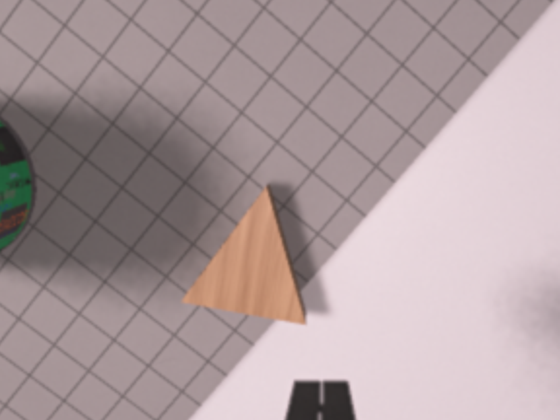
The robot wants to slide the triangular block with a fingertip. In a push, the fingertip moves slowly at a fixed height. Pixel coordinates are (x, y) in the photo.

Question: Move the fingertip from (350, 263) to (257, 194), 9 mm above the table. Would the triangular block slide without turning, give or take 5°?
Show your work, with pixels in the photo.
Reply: In the photo, it goes mostly left.
The center of mass is at (252, 267).
The push's line passes above the center of mass.
Pushing left, above the center of mass, turns it counterclockwise.
Answer: No.
